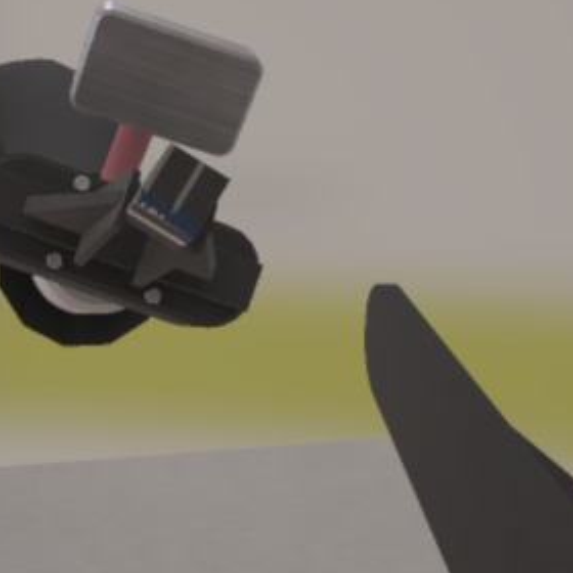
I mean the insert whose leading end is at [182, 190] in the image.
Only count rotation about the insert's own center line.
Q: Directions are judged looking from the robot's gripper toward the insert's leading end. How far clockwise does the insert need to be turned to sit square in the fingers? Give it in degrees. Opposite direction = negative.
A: +11.9
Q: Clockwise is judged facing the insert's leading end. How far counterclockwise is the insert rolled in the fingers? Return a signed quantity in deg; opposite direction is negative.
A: -11.9
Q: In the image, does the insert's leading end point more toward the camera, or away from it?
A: toward
